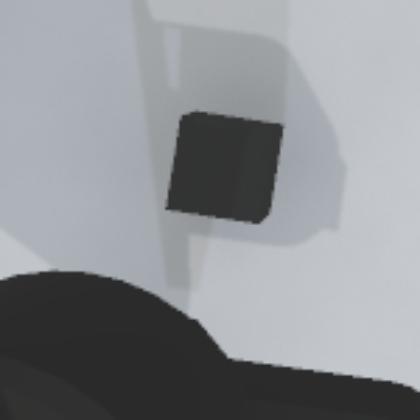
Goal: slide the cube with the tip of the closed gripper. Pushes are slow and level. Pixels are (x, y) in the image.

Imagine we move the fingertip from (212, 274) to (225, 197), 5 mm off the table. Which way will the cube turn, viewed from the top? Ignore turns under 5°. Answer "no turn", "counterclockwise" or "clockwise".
no turn
